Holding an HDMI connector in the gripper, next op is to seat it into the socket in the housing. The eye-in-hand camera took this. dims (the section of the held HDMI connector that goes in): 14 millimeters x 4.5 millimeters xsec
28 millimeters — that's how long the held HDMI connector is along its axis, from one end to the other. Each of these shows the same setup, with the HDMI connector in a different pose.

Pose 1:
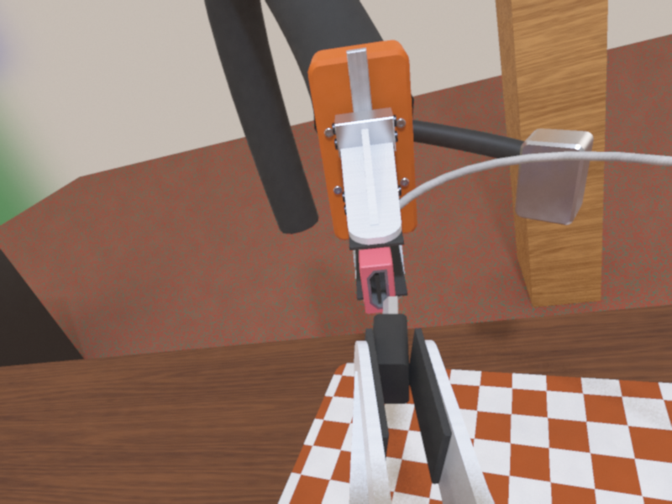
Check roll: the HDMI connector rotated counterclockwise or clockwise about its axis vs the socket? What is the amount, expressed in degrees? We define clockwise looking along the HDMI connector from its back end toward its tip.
Clockwise, 2 deg
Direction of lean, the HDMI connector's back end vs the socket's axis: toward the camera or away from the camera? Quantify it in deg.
0 deg
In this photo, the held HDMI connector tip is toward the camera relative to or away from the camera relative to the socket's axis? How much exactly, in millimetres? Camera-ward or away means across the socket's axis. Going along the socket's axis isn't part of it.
Away, 1.7 mm
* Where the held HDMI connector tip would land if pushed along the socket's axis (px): [388, 293]
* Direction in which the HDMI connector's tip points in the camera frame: [0.10, -0.55, 0.83]
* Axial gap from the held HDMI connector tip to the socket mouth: 10.0 mm

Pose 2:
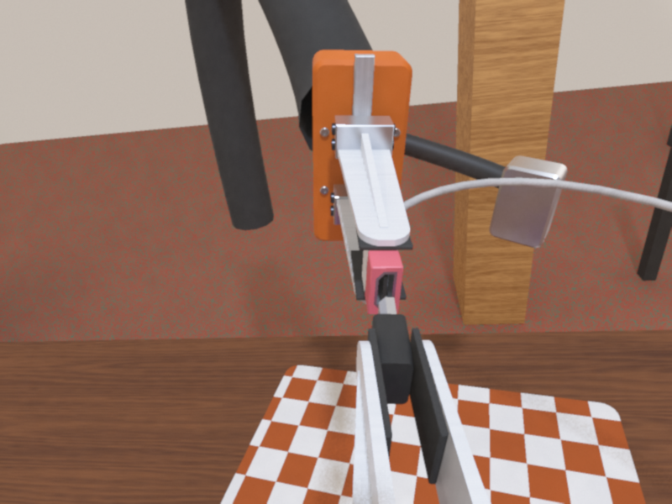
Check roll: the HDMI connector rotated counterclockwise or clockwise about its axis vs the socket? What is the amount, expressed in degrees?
0 deg
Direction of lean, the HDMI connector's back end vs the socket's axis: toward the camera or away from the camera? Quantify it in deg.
Toward, 1 deg
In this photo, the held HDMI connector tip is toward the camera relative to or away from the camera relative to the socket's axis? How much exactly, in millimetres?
Toward, 0.4 mm
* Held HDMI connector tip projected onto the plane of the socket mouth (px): [380, 291]
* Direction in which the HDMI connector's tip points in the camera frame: [0.01, -0.54, 0.84]
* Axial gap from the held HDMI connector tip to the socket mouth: 11.4 mm

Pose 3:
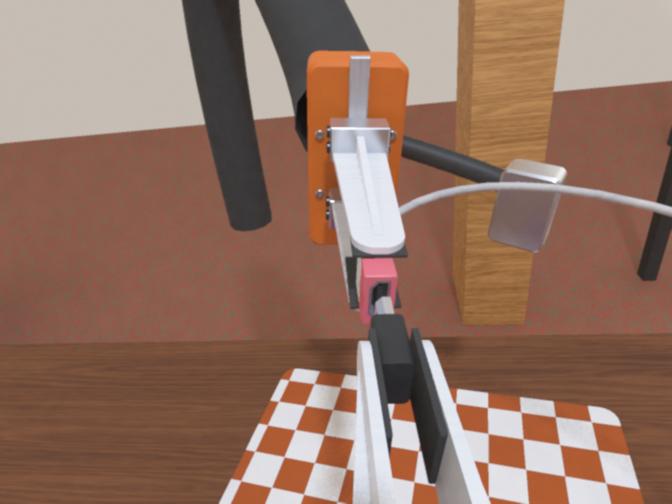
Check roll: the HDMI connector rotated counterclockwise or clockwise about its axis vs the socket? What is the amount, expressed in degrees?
0 deg
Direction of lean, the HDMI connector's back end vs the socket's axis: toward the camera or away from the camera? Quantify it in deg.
0 deg
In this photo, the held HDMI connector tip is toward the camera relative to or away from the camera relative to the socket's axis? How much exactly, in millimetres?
0.0 mm
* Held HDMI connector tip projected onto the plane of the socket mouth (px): [378, 301]
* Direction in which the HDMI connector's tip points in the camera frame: [-0.04, -0.54, 0.84]
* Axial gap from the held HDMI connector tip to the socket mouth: 6.5 mm

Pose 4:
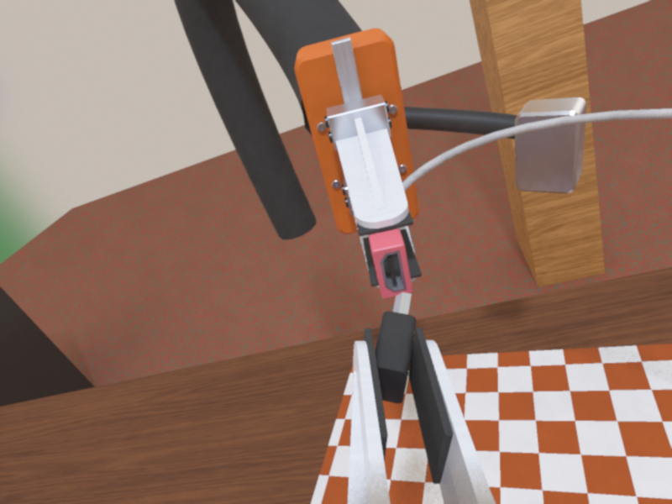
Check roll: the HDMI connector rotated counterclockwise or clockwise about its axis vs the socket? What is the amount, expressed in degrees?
Clockwise, 14 deg
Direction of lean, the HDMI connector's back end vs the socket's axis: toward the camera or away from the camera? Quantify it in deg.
Away, 5 deg
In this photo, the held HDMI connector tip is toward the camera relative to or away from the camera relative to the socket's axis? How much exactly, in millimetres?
Away, 4.7 mm
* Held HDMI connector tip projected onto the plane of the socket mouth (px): [395, 283]
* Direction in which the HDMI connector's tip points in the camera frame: [0.24, -0.65, 0.72]
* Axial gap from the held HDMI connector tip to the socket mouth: 12.1 mm

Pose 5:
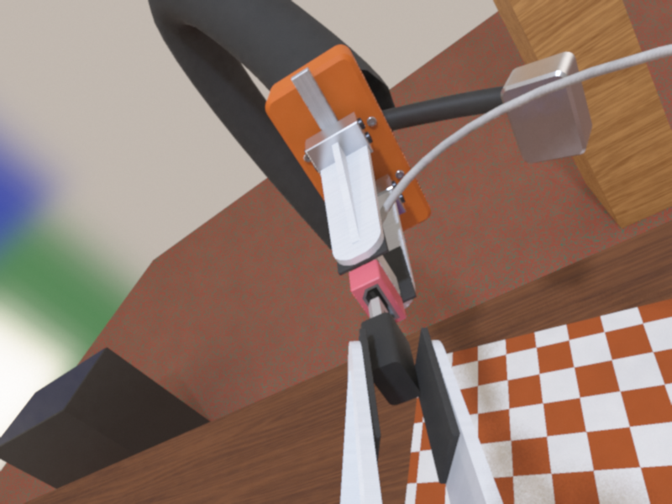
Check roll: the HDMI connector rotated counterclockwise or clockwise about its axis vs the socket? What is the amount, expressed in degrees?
Clockwise, 1 deg
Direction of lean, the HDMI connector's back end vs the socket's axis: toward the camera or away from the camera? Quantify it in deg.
0 deg
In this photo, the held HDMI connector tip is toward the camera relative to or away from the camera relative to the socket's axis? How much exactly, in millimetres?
0.0 mm
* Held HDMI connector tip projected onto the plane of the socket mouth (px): [379, 305]
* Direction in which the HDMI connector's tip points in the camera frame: [-0.04, -0.54, 0.84]
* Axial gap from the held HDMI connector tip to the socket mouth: 4.4 mm

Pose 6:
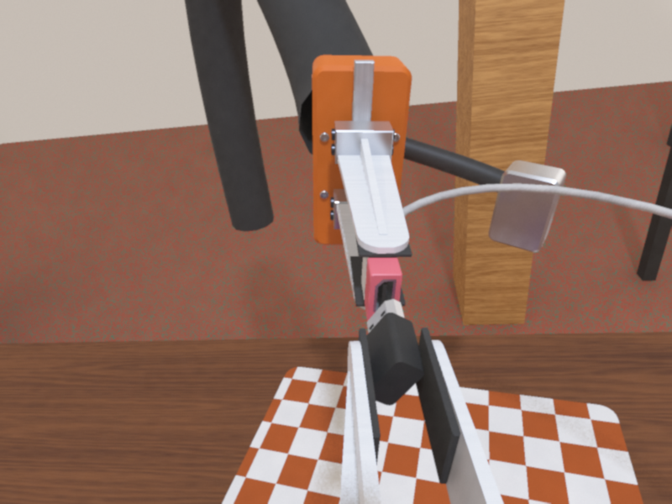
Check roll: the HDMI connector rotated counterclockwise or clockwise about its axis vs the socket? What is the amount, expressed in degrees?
Clockwise, 31 deg
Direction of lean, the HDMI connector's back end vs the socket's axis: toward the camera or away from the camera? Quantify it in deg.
0 deg
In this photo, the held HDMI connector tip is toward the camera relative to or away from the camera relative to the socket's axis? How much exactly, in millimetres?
Toward, 3.3 mm
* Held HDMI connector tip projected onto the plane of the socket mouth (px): [377, 292]
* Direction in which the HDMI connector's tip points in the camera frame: [-0.04, -0.54, 0.84]
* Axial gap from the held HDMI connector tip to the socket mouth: 11.1 mm

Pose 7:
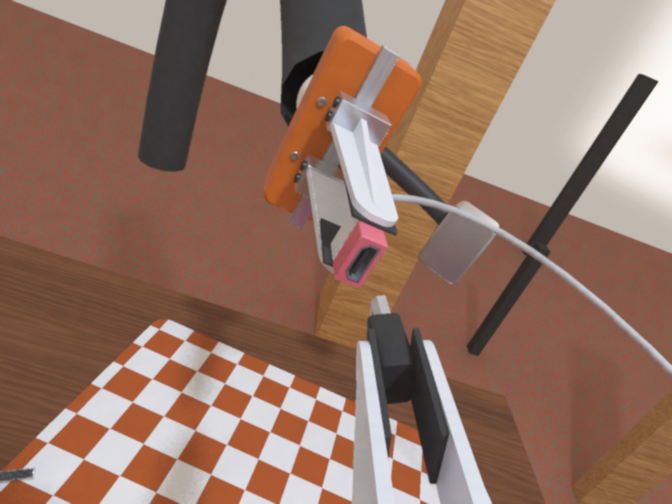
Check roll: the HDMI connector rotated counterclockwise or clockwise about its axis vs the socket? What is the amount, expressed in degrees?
Counterclockwise, 29 deg
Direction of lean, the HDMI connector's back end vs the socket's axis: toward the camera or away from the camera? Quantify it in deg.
Away, 2 deg
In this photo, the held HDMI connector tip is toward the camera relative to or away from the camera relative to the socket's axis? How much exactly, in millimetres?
Away, 4.7 mm
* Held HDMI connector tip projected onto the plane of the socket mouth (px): [368, 272]
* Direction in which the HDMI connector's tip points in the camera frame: [-0.11, -0.57, 0.81]
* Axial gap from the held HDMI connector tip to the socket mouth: 20.9 mm

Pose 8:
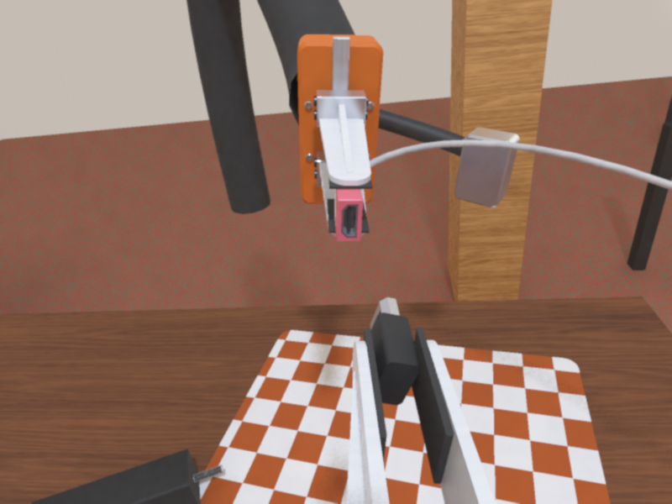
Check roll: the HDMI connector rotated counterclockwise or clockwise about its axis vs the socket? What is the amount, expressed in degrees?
Clockwise, 14 deg
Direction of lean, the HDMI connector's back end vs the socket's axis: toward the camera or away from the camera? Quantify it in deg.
0 deg
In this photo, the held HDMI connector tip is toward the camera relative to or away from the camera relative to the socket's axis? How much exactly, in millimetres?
Away, 2.0 mm
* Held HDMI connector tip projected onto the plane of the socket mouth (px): [364, 223]
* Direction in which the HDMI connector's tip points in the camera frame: [-0.04, -0.54, 0.84]
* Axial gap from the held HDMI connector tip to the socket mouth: 58.4 mm
